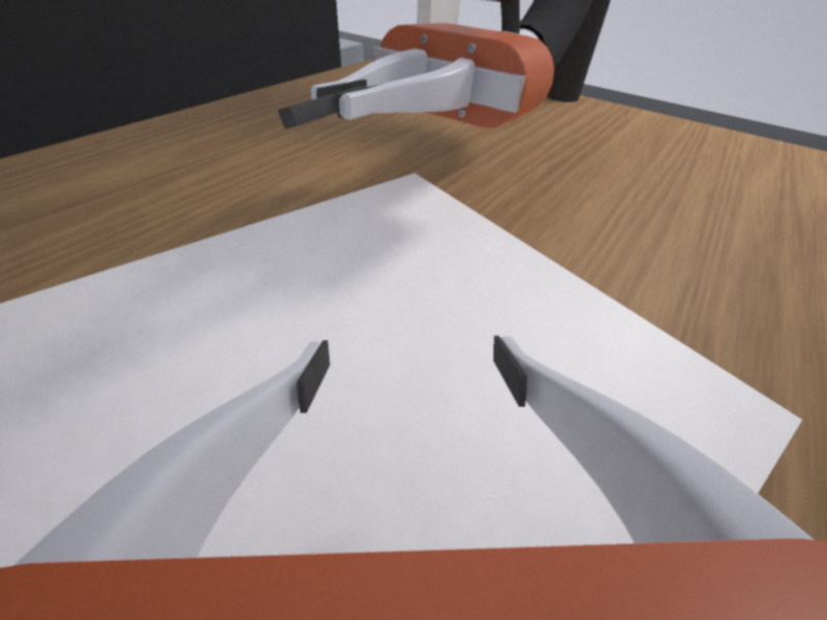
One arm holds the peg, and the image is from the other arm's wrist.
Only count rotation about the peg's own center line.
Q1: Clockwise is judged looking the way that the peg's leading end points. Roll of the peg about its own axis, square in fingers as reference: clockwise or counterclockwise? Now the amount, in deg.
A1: clockwise, 19.8°
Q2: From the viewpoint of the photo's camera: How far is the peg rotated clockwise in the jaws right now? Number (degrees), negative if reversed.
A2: -19.8
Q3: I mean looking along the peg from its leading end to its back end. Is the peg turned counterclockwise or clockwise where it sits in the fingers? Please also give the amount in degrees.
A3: counterclockwise, 19.8°
